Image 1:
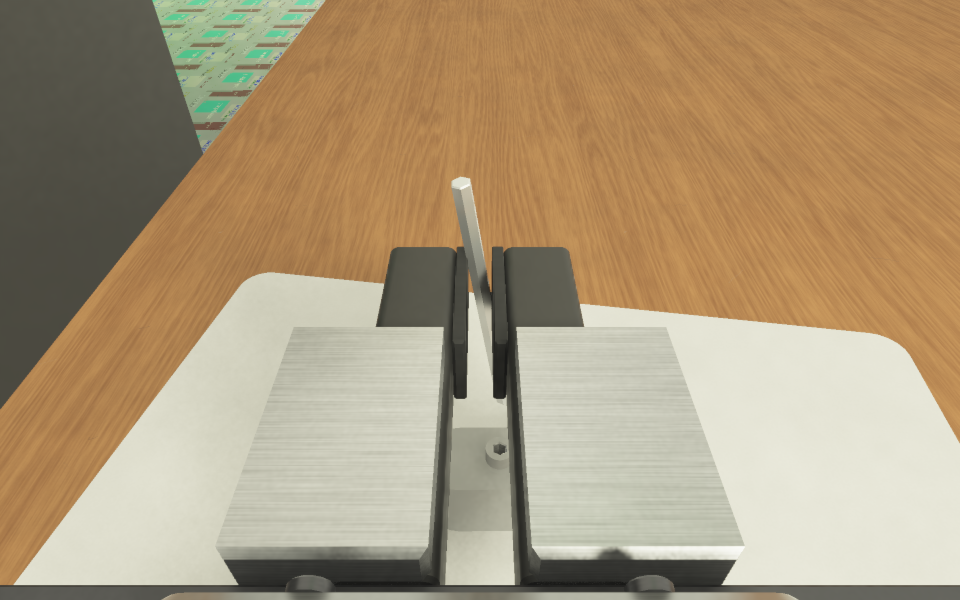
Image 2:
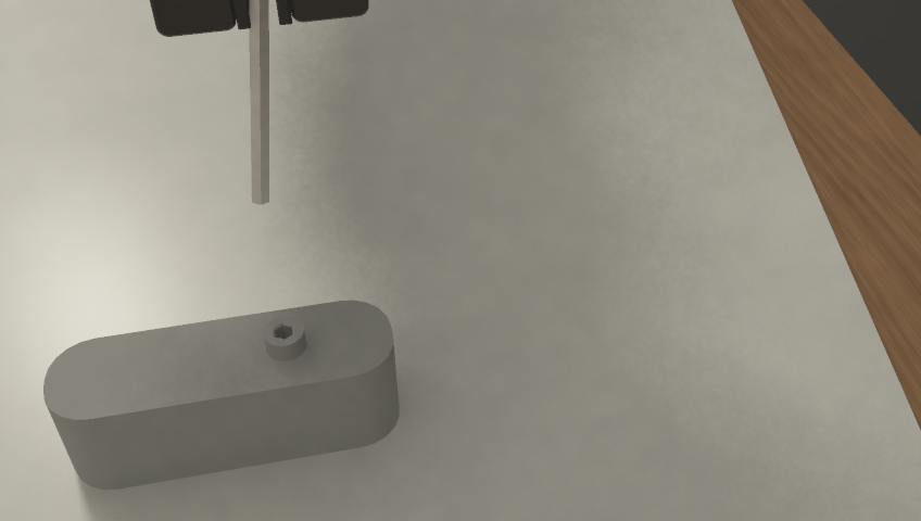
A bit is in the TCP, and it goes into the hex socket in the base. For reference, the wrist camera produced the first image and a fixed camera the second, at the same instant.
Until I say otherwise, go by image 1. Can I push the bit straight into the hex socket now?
No. Swing the bit's back end 8 deg right and 7 deg to the far side, pivoting on its bottom. Move the bit 0.5 mm left and 6.4 mm to the far side. Then guide it straight in.
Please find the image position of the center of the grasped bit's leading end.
(503, 399)
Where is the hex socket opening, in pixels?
(499, 448)
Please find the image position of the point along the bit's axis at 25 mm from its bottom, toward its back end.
(491, 340)
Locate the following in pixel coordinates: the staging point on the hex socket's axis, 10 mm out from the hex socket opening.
(500, 428)
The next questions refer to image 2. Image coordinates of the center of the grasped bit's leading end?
(260, 200)
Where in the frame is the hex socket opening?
(283, 331)
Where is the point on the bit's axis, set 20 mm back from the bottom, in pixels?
(259, 110)
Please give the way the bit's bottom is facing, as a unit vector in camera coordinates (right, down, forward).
[-0.10, 0.81, 0.57]
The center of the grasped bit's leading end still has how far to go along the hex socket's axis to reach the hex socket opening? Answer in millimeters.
31.0 mm
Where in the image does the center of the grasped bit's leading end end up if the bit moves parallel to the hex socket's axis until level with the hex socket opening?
(281, 310)
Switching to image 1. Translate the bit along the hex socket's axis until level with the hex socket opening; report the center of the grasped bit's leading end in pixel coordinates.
(500, 466)
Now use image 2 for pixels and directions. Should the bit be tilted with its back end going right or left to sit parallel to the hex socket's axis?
Left
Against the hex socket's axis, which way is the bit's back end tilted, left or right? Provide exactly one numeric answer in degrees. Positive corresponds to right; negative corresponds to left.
+8
